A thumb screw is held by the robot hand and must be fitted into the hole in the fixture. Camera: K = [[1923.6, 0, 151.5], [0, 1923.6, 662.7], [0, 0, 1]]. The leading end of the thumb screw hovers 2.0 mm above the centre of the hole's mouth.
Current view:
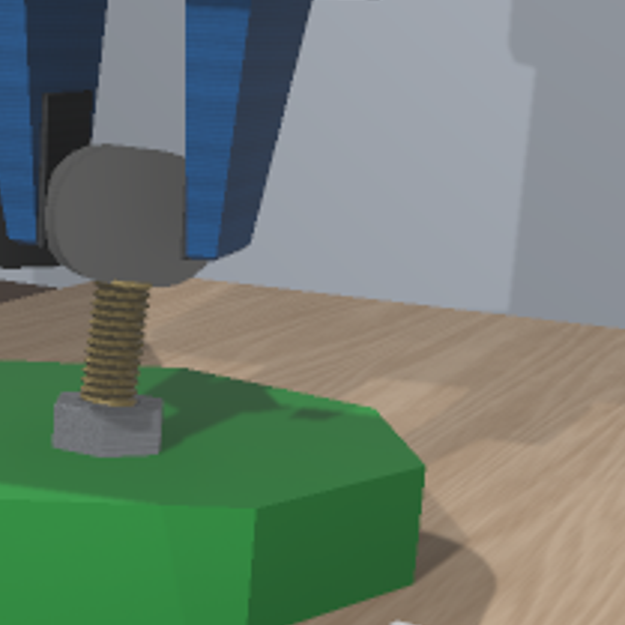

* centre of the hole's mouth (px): (109,400)
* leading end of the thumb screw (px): (107,400)
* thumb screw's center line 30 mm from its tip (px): (138,173)
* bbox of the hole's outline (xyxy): [79, 394, 140, 407]
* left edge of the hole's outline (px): (78,398)
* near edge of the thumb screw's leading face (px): (107,405)
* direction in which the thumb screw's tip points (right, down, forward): [-0.14, 0.94, 0.30]
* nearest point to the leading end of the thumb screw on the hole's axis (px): (110,386)
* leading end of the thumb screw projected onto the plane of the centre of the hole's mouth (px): (106,415)

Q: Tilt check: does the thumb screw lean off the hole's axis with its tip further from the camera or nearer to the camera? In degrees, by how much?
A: nearer, 1°

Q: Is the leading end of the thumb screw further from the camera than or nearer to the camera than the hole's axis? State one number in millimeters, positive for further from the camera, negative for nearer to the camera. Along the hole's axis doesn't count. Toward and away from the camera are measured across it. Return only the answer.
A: -10.2

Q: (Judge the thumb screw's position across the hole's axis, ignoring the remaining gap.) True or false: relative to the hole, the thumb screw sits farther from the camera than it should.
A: False

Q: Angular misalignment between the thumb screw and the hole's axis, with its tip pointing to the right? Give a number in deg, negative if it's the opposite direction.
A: -5

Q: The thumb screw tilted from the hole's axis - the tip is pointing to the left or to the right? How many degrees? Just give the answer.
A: left, 5°
